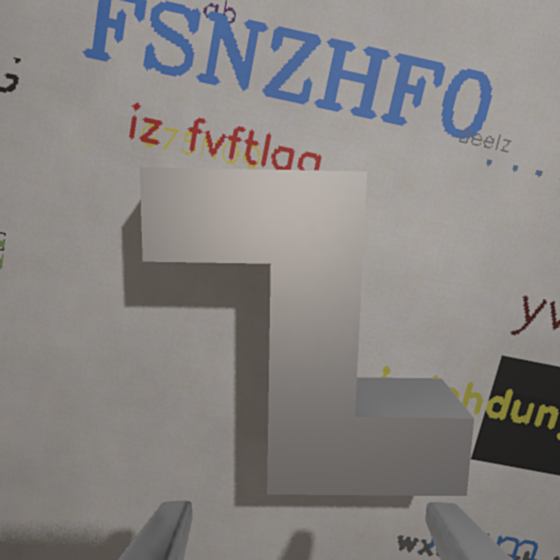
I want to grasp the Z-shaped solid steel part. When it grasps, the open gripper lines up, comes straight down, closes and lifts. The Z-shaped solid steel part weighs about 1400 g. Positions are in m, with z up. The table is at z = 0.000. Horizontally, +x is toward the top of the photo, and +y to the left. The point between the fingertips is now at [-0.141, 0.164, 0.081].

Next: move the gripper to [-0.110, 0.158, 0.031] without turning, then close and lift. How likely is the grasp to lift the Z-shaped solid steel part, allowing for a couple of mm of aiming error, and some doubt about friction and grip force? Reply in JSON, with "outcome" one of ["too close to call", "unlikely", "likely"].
{"outcome": "too close to call"}

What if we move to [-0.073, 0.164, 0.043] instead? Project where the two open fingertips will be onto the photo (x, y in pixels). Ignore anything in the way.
[204, 217] and [401, 220]

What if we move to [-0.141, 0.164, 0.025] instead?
[214, 411] and [380, 412]

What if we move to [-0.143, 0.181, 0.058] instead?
[143, 469] and [343, 471]

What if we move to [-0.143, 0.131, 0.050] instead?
[317, 453] and [504, 454]
